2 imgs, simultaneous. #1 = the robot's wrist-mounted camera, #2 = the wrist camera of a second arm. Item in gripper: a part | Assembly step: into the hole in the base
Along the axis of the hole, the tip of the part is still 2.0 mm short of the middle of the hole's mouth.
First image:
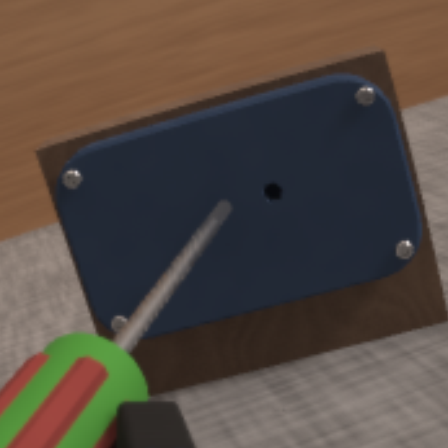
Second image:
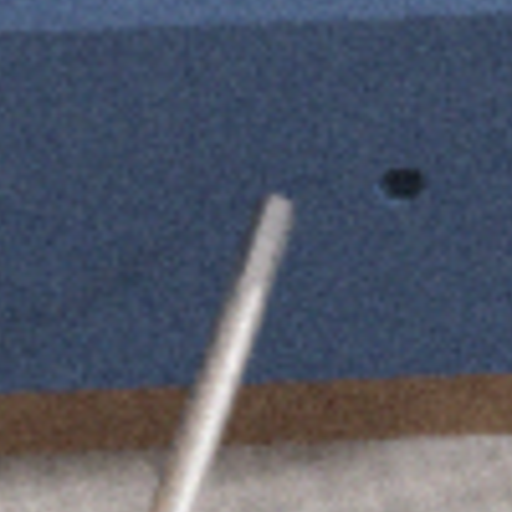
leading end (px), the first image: (224, 207)
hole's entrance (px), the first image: (272, 192)
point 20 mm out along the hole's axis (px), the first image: (277, 212)
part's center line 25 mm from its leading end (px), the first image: (189, 255)
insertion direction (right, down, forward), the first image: [0.19, -0.36, 0.91]
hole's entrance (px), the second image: (401, 185)
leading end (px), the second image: (275, 206)
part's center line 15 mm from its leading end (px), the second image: (229, 342)
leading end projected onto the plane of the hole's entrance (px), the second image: (274, 189)
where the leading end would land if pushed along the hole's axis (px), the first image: (224, 205)
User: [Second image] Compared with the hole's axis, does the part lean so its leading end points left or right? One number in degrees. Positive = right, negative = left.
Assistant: 19
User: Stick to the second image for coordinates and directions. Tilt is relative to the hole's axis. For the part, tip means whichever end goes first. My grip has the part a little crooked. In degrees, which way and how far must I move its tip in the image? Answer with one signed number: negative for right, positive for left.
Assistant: 19°
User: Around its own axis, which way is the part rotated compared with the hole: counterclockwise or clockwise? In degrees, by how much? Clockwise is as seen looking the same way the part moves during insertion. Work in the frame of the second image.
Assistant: Hard to tell from this view: probably between 34 degrees clockwise and 3 degrees counterclockwise. I'd look again from closer, or from another side.
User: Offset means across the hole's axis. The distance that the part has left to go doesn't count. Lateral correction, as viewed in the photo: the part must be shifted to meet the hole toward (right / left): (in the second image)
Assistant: Right
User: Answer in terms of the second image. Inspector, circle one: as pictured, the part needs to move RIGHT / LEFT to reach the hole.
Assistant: Right
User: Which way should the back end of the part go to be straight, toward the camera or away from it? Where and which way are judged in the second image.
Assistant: Toward the camera, by 4°.
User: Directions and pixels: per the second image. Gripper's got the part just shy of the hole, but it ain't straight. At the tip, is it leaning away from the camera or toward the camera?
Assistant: Toward
